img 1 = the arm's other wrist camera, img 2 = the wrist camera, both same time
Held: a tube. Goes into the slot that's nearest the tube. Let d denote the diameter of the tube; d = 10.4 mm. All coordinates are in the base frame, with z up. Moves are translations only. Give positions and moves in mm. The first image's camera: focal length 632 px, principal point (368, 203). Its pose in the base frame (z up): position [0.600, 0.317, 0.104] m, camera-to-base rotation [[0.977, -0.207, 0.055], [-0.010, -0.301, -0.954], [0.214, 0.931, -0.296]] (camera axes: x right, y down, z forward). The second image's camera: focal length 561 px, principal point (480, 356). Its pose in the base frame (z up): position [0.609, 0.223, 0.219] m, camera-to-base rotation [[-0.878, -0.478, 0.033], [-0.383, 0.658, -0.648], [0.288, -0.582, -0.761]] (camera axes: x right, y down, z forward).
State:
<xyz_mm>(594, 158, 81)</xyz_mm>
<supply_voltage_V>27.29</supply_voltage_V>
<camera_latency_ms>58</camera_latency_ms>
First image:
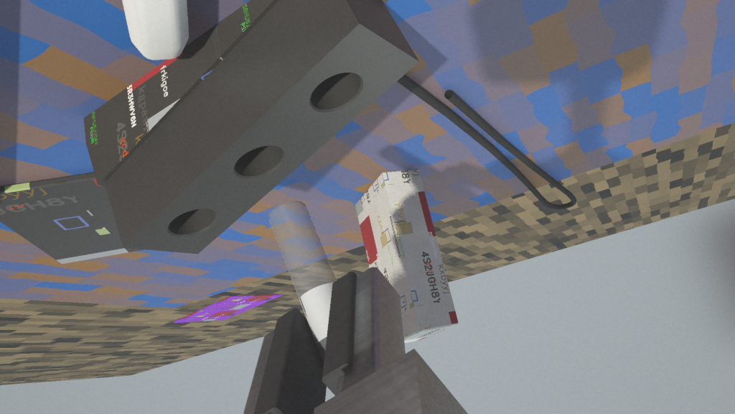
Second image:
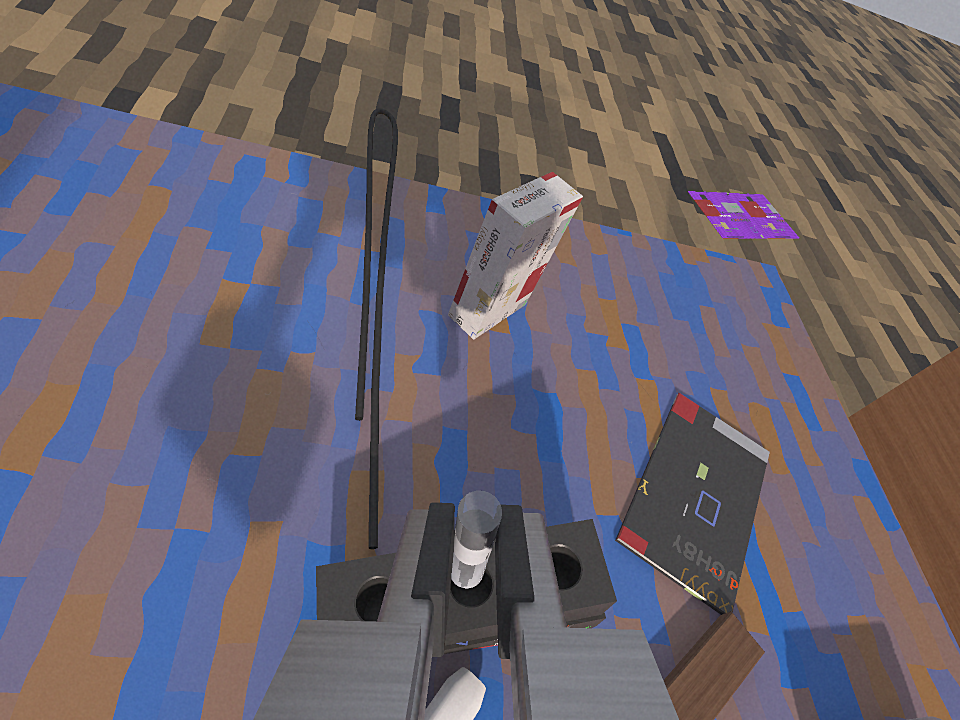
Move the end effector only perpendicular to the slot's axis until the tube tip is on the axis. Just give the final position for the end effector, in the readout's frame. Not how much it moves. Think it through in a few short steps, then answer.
Now at (594, 158, 81)
Move by (-2, -1, 1)
x: 594 - 2 = 592
y: 158 - 1 = 157
z: 81 + 1 = 82
Final answer: (592, 157, 82)

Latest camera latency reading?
58 ms

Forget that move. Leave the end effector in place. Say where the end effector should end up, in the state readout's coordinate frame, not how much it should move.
(594, 158, 81)
